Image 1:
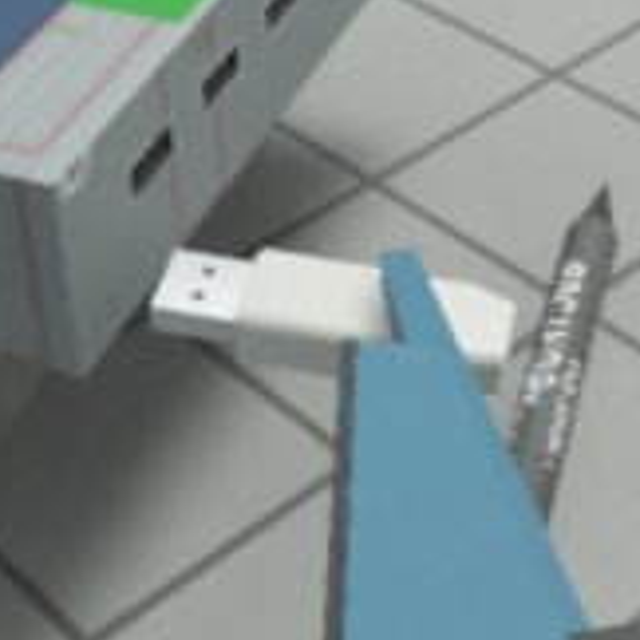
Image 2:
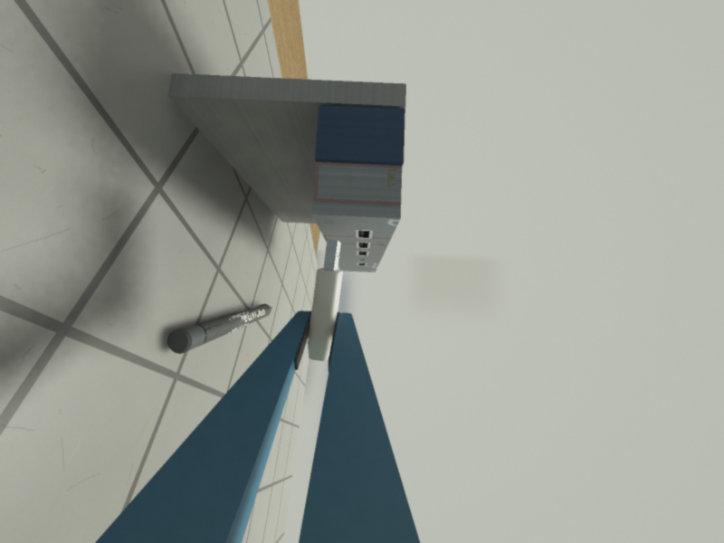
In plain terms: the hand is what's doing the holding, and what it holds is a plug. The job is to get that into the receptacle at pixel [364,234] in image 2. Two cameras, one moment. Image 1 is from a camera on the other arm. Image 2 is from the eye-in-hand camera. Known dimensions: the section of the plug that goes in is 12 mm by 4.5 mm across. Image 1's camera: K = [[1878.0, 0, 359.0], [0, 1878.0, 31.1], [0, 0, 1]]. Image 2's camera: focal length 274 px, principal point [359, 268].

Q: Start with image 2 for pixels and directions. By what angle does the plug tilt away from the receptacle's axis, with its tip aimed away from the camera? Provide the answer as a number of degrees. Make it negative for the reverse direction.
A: -10
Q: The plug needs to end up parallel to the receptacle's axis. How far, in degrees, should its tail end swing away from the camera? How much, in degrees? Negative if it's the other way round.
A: -10
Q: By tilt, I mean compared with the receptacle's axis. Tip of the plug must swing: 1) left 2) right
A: 1
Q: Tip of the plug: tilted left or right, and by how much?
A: Right by 4°
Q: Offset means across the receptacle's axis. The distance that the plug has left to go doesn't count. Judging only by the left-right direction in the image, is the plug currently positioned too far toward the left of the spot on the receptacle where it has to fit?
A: Yes
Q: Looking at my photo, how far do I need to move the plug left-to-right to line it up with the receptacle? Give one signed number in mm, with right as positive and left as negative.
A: +12.7 mm
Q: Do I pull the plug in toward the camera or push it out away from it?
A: Push it out away from the camera, 11.0 mm.
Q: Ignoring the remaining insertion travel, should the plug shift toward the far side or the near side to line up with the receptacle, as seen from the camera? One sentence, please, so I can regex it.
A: It should shift toward the far side.
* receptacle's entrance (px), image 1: [151, 161]
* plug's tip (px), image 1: [163, 289]
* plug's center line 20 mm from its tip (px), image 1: [305, 313]
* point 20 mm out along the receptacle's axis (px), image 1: [282, 189]
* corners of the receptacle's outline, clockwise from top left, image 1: [170, 122], [173, 150], [132, 200], [129, 171]
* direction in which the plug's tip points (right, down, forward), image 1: [-0.98, -0.15, 0.15]
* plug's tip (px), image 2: [334, 240]
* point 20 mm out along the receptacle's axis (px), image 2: [361, 278]
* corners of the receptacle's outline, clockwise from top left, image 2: [358, 230], [370, 230], [369, 237], [358, 237]
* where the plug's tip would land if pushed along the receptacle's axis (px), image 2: [335, 225]
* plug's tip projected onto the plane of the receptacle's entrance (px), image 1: [121, 279]
